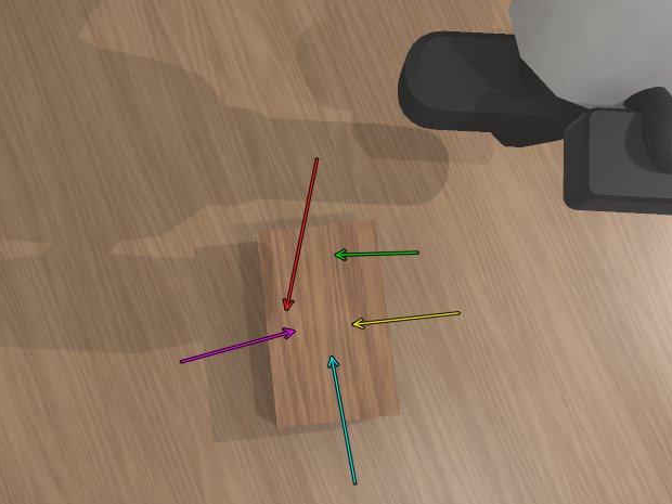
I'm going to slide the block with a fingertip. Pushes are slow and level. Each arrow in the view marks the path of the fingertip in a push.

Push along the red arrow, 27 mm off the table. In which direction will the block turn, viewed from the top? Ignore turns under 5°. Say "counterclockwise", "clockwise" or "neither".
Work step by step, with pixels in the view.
The push goes from (317, 158) to (286, 309).
In the view, it goes mostly down.
The center of mass is at (324, 324).
The push's line passes left of the center of mass.
Pushing down, left of the center of mass, turns it counterclockwise.
Answer: counterclockwise
